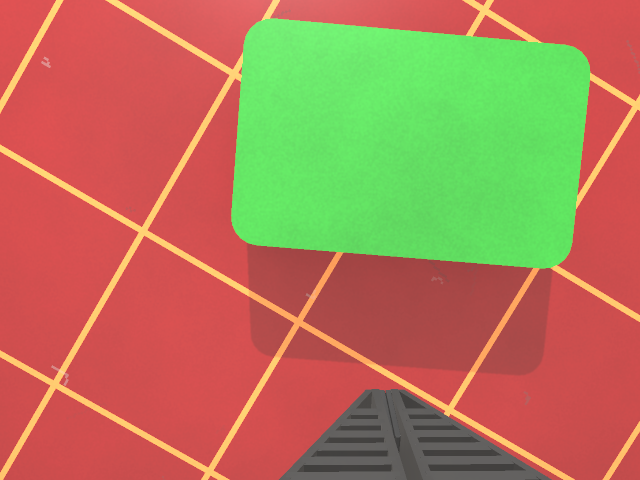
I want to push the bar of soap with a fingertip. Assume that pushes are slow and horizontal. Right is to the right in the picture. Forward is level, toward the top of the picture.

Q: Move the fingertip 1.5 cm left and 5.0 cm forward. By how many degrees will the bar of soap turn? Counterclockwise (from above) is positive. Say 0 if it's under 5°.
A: -16

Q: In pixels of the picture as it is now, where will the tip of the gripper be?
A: [325, 207]

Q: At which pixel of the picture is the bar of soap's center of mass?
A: [400, 152]
